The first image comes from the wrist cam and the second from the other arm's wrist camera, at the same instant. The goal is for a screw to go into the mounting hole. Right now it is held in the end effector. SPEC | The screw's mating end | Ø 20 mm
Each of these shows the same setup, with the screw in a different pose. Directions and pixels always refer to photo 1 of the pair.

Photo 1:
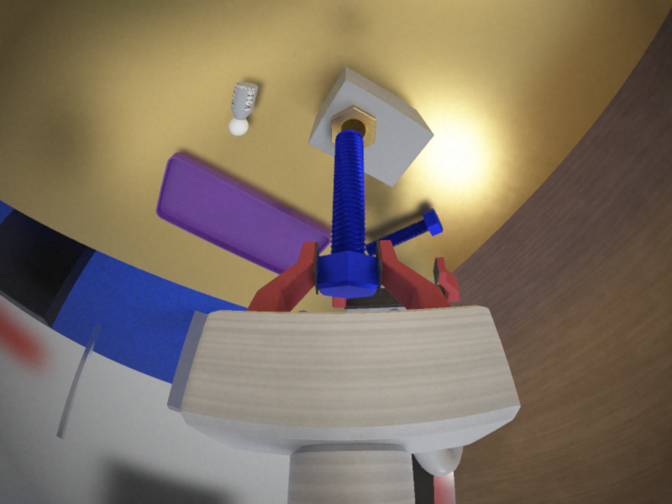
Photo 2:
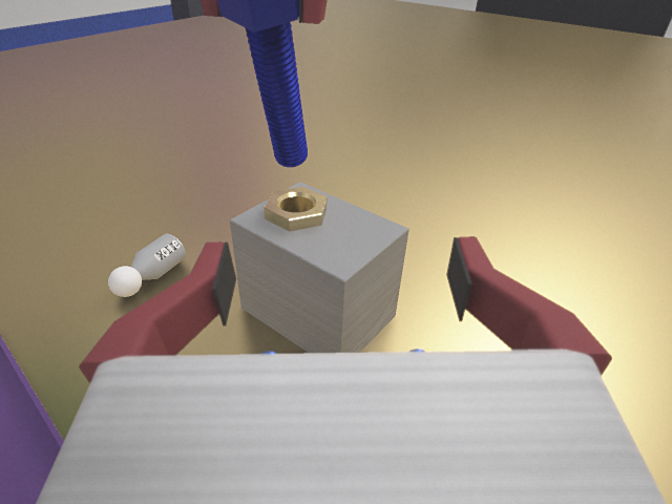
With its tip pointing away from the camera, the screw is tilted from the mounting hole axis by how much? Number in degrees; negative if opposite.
-24
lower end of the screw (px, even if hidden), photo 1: (349, 138)

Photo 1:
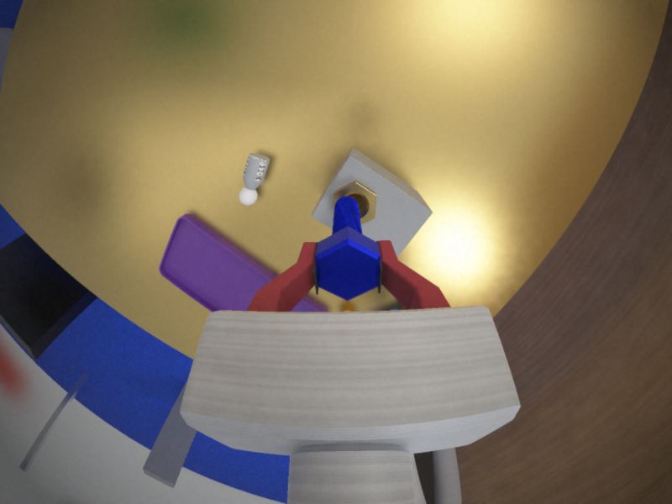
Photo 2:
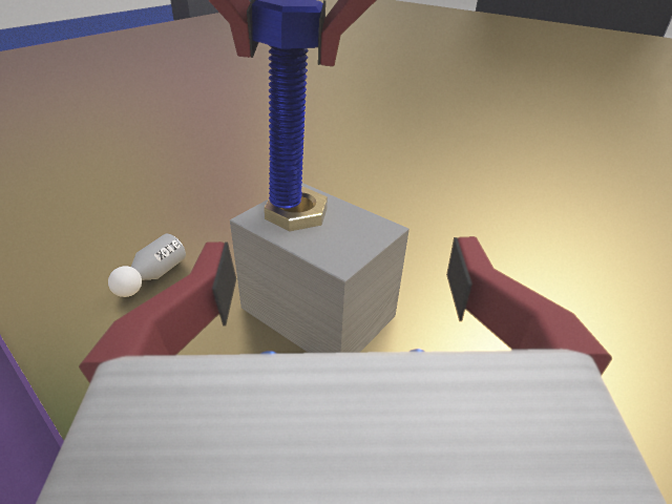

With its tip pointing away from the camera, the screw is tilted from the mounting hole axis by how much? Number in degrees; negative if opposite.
0
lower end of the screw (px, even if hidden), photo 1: (346, 206)

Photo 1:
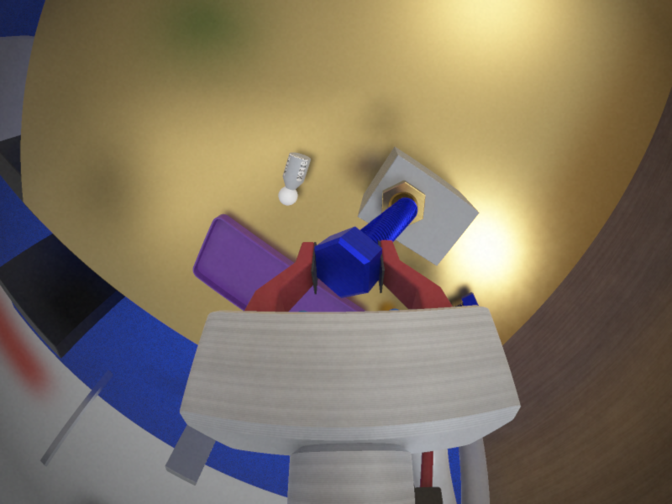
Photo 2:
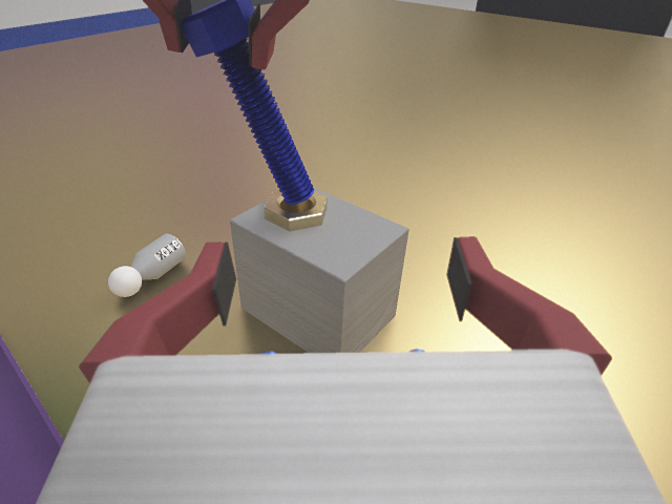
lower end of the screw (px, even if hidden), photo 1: (406, 209)

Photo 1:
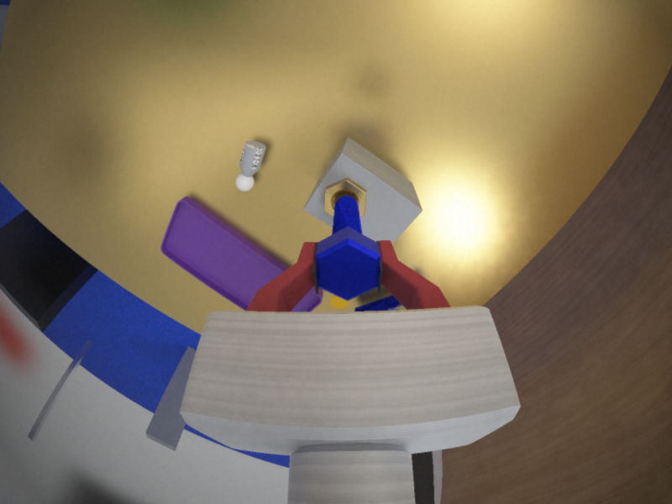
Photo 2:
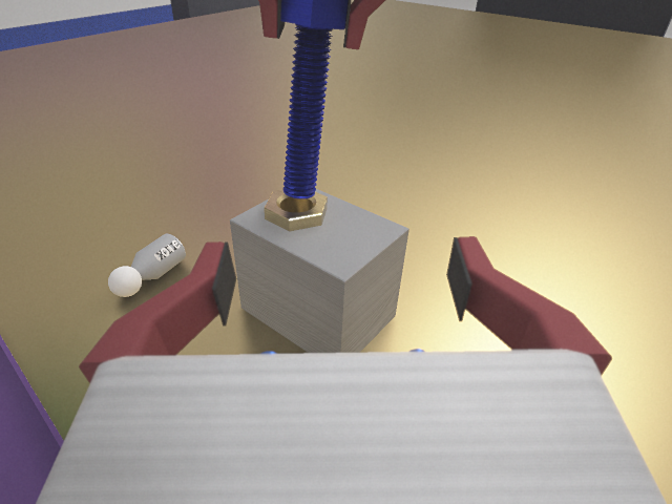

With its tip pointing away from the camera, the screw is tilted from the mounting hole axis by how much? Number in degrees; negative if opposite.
+8
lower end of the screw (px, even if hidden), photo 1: (346, 206)

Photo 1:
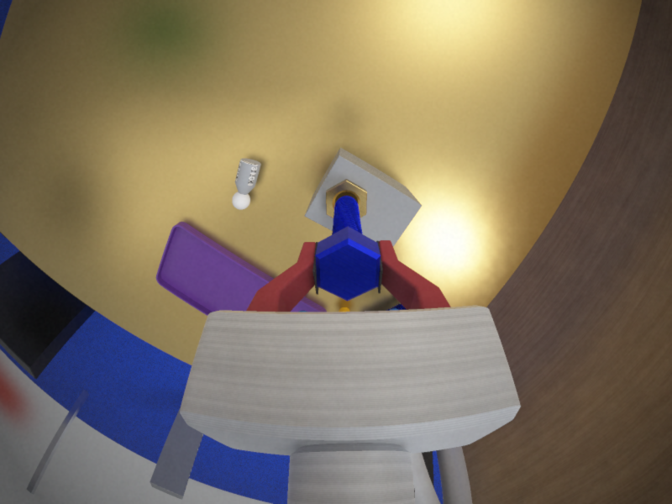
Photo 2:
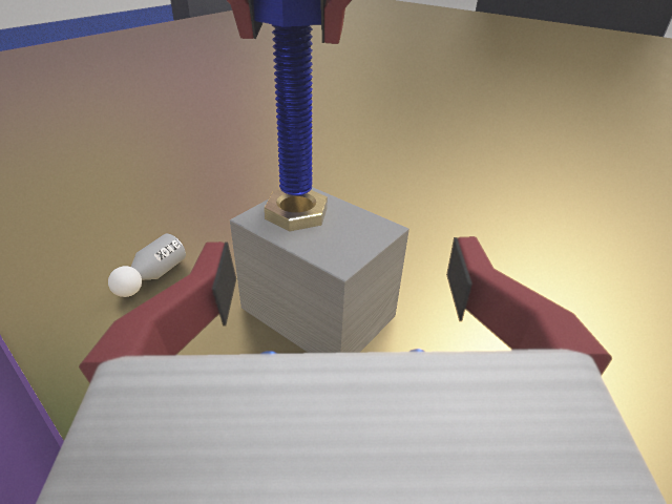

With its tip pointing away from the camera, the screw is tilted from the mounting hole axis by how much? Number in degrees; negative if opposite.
0
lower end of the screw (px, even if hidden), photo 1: (346, 206)

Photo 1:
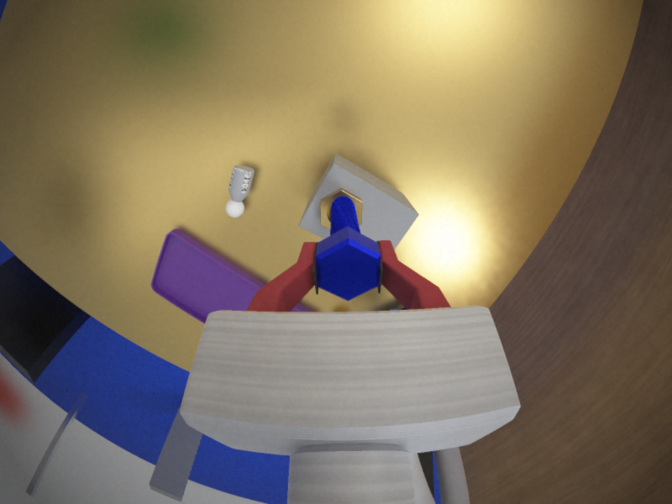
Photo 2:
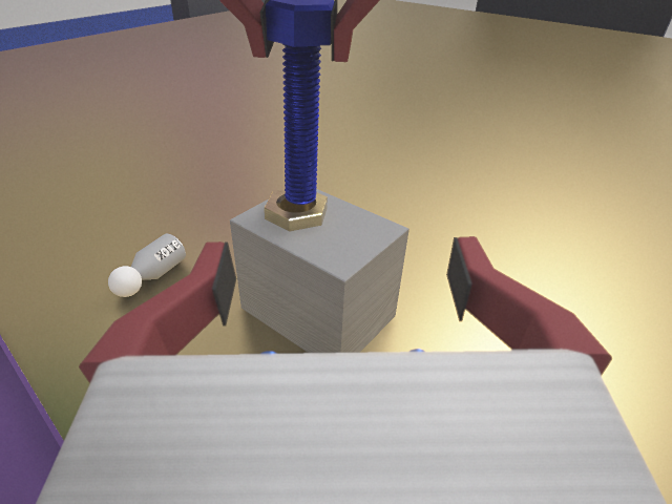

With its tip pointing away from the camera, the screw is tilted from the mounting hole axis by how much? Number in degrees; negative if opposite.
0
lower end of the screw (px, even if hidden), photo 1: (343, 207)
